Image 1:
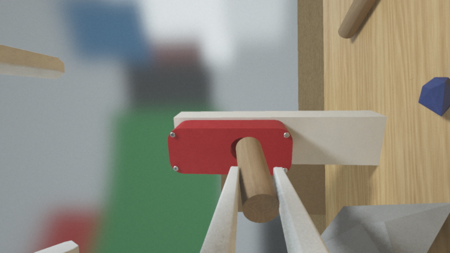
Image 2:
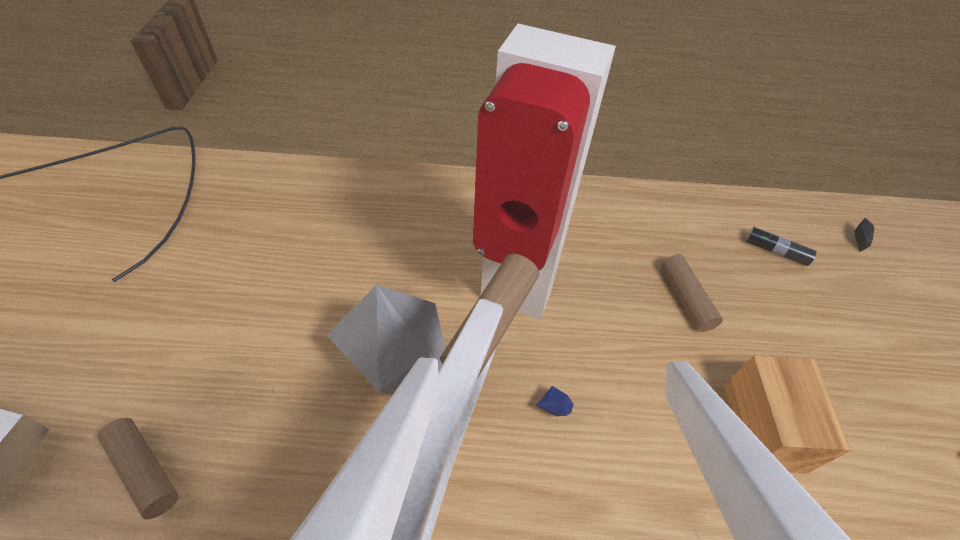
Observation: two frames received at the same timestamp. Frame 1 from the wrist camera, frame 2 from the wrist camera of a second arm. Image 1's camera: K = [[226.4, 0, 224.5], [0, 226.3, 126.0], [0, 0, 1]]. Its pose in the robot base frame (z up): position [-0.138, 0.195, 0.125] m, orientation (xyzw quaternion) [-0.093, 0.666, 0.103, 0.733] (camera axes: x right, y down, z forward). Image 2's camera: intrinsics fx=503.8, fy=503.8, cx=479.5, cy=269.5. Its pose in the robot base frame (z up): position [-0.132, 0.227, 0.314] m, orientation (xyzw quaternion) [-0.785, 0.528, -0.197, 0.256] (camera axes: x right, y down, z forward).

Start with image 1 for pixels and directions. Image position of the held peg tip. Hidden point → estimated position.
(248, 148)
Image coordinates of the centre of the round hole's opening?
(242, 149)
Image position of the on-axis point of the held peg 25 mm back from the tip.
(252, 168)
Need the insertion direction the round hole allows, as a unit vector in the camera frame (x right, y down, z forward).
[0.09, -0.27, 0.96]
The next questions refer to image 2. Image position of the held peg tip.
(522, 267)
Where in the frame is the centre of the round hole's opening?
(518, 216)
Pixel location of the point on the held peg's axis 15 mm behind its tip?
(507, 290)
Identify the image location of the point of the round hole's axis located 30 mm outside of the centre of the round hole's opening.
(497, 259)
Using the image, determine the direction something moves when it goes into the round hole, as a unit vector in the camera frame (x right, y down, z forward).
[0.36, -0.73, 0.58]
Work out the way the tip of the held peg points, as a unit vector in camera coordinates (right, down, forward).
[0.50, -0.73, 0.47]
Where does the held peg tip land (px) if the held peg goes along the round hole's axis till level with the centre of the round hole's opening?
(538, 229)
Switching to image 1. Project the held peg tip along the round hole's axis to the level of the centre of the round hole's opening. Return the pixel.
(248, 136)
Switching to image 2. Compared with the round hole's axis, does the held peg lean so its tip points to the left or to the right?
Right
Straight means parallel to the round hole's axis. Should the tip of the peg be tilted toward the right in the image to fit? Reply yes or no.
no
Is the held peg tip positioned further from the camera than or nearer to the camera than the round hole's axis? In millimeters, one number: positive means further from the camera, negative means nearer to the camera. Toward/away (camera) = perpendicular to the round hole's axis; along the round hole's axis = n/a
2.6
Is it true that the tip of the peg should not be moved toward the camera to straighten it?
Yes
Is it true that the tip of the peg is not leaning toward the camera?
No
